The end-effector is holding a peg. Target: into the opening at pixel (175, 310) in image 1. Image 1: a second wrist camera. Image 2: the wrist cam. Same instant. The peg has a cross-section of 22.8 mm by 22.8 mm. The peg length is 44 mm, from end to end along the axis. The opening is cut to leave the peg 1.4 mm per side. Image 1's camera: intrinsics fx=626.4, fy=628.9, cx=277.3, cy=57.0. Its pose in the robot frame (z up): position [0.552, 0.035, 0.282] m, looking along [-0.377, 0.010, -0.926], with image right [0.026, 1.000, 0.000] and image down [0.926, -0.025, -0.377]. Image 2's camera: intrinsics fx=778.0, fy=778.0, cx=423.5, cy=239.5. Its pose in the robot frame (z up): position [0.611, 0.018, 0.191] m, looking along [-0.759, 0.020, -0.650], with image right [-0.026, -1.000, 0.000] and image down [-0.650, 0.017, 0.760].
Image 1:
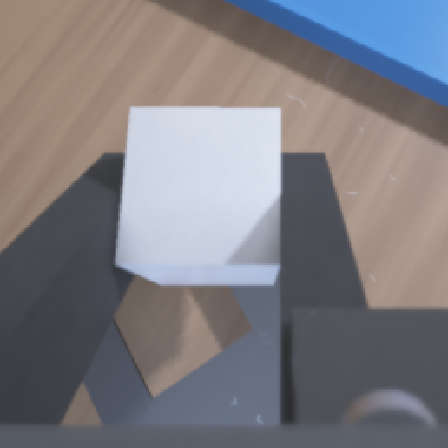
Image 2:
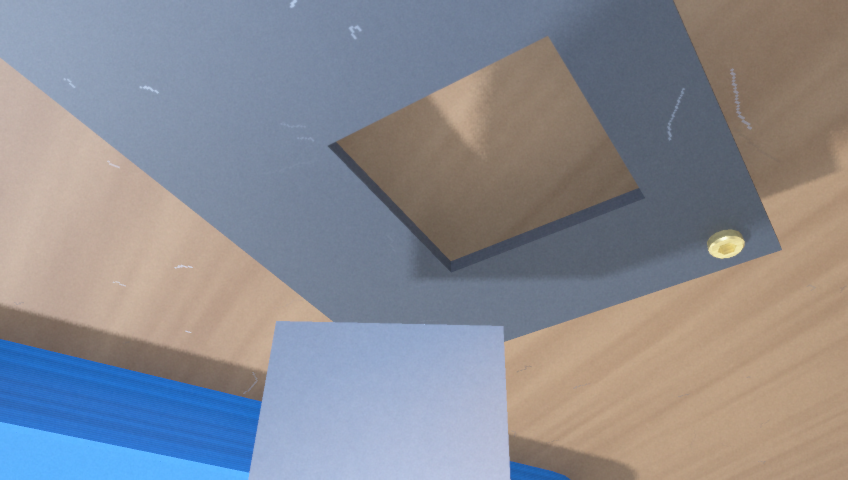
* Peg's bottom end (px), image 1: (219, 227)
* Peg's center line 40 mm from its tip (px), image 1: (204, 188)
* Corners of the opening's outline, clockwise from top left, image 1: (98, 291), (196, 229), (253, 329), (151, 399)
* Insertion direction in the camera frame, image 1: [0.00, 0.38, 0.93]
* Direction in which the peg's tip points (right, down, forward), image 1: [-0.03, 0.40, 0.92]
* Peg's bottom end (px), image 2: (392, 379)
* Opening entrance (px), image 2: (491, 172)
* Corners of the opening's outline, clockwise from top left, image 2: (327, 145), (547, 35), (645, 198), (451, 272)
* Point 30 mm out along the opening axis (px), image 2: (512, 421)
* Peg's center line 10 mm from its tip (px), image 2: (387, 465)
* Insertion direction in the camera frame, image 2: [0.00, -0.76, 0.65]
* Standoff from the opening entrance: 17 mm
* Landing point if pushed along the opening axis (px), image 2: (396, 264)
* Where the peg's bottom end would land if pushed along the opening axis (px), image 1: (225, 236)
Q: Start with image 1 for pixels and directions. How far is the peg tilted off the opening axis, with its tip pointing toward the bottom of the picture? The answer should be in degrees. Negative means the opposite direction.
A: 1
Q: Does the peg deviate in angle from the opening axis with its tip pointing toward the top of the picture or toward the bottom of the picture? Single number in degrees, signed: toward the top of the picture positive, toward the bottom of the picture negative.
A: -1
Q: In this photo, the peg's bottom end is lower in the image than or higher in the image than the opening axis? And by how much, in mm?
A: Higher, 16 mm
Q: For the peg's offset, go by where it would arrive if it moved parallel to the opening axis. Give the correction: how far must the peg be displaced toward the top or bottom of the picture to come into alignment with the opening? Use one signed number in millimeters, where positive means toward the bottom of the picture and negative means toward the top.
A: +16 mm
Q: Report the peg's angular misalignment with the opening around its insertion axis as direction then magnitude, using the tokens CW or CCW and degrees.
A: CW 32
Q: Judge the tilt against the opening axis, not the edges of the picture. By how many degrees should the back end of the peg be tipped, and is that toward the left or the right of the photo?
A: 2°, toward the left.
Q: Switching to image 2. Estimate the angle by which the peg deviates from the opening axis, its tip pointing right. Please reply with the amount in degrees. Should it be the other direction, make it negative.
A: 2
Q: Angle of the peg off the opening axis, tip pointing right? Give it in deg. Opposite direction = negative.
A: 2
